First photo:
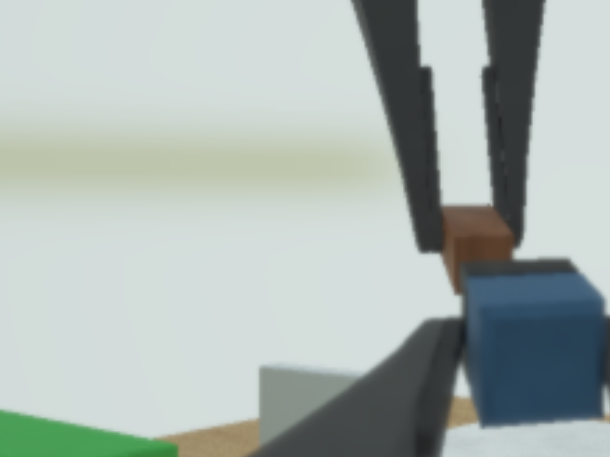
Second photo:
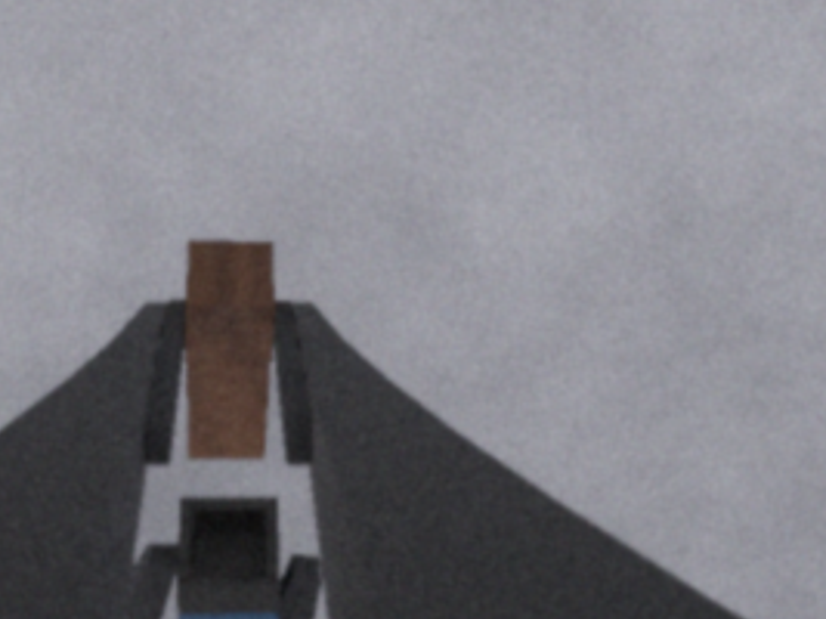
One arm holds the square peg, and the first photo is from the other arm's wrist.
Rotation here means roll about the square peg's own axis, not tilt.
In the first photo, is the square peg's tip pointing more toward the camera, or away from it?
Toward
